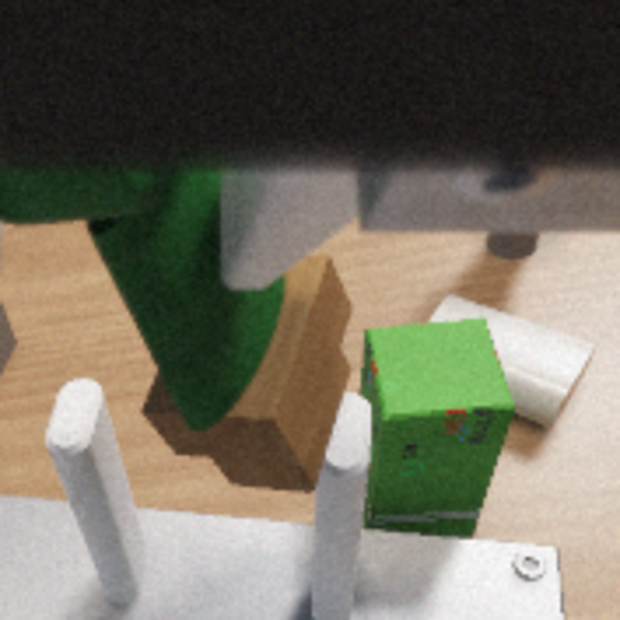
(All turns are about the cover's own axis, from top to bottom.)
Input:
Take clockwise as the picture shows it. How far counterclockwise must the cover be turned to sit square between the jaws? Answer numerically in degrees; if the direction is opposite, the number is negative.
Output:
24.0
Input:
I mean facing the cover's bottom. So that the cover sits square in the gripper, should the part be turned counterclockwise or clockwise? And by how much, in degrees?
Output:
Clockwise, 24.0°
